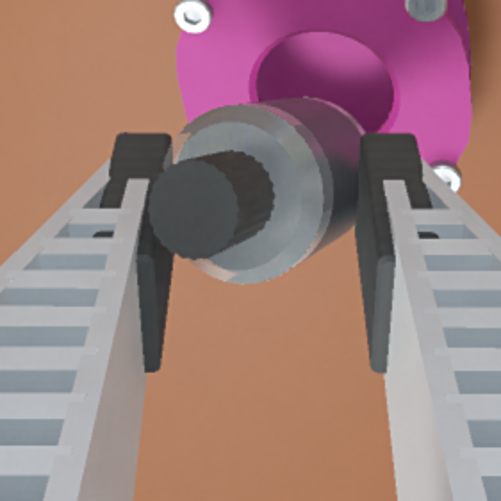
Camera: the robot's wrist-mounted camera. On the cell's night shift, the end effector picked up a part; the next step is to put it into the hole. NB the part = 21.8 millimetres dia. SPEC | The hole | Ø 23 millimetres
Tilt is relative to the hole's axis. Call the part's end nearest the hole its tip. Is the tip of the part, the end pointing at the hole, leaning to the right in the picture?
Yes
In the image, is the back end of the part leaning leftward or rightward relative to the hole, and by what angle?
Leftward, 15°
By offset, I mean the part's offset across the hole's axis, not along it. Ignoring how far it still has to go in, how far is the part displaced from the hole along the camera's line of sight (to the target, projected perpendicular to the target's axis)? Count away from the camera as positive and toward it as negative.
+4 mm
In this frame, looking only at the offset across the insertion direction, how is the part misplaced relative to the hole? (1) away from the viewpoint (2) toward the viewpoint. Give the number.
1
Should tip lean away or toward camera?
toward
